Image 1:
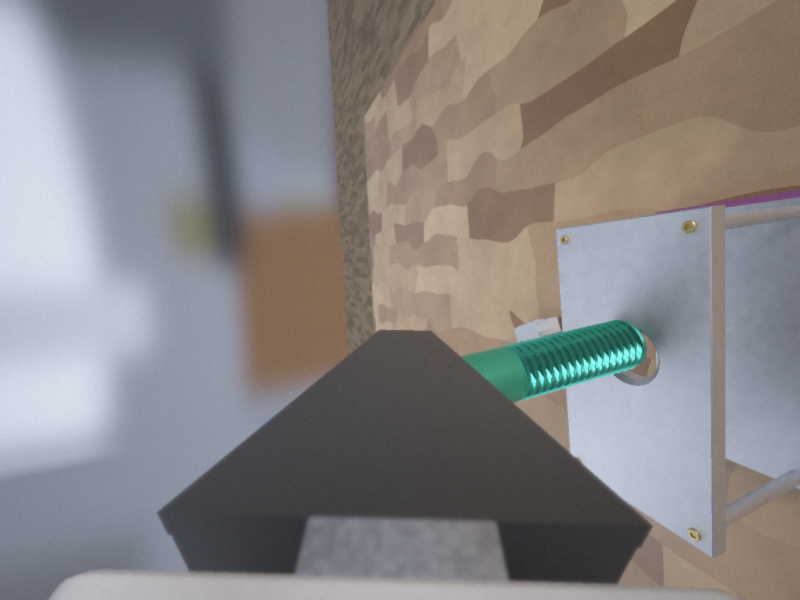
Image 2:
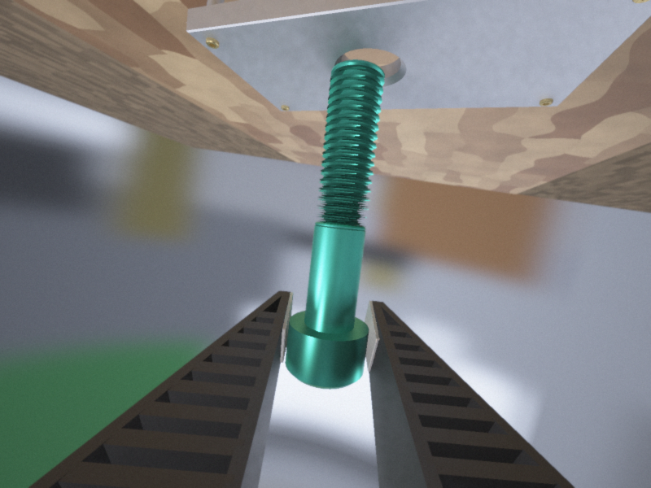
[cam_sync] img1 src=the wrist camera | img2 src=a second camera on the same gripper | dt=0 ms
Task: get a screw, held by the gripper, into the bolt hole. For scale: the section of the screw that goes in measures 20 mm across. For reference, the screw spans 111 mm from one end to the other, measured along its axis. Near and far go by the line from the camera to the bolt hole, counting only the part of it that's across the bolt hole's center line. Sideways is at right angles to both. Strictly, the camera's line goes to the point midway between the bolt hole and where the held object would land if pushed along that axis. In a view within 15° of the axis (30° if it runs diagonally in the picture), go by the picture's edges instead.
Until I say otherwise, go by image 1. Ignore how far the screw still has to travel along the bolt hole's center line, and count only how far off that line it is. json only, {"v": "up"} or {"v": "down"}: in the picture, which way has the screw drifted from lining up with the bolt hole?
{"v": "up"}
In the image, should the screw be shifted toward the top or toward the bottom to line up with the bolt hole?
Toward the bottom
